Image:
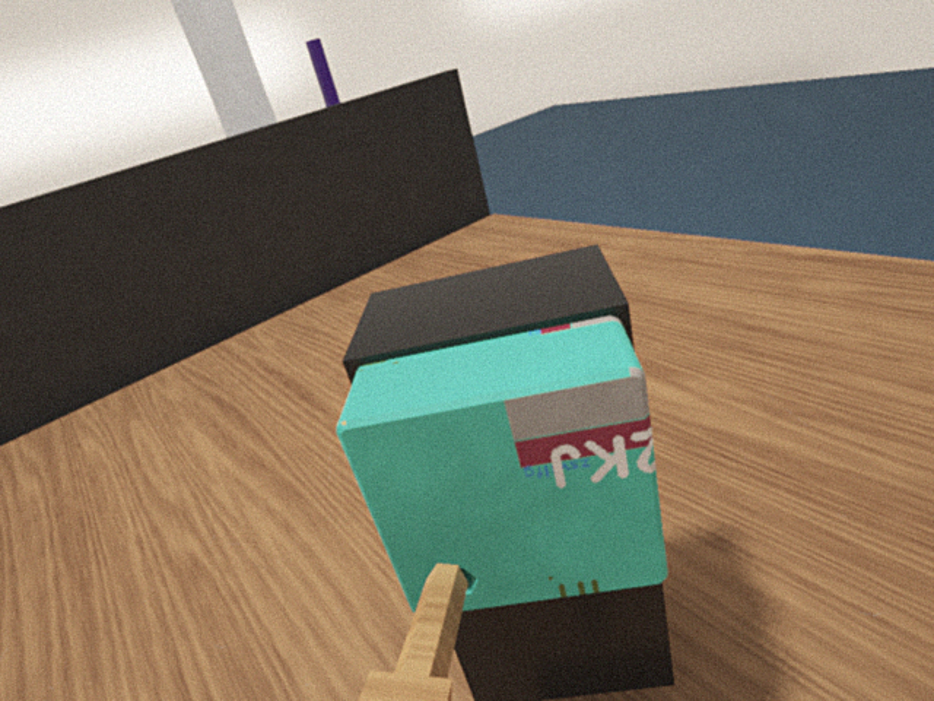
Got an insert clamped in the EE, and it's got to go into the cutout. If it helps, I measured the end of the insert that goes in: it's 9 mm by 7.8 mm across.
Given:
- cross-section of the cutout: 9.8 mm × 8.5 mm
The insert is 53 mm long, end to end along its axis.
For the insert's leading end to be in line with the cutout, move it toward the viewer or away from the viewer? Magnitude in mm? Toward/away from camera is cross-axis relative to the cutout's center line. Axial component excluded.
away, 12.1 mm
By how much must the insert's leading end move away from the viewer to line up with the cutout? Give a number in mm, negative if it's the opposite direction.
12.1
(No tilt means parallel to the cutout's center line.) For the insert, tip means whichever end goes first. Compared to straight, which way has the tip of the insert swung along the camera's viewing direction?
Away from the camera
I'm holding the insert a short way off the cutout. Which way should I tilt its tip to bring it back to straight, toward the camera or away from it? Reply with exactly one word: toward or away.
toward
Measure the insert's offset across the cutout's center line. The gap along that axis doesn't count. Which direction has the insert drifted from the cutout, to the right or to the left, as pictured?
It has drifted to the left.
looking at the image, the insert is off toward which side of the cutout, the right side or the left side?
the left side
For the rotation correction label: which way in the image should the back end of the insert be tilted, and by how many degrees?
Right, 7°
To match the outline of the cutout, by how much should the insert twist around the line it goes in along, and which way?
Anticlockwise, 14°.
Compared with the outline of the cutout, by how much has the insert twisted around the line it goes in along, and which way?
Clockwise, 14°.
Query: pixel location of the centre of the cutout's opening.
[456, 582]
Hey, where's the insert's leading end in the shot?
[447, 580]
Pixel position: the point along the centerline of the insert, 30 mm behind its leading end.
[420, 677]
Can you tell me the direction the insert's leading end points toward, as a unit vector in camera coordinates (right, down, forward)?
[0.12, -0.16, 0.98]
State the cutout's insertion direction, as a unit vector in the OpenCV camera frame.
[0.02, -0.48, 0.88]
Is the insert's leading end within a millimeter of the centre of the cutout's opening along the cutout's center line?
no
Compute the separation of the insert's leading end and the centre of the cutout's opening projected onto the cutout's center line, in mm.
9.6 mm
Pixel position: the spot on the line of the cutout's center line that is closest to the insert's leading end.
[454, 617]
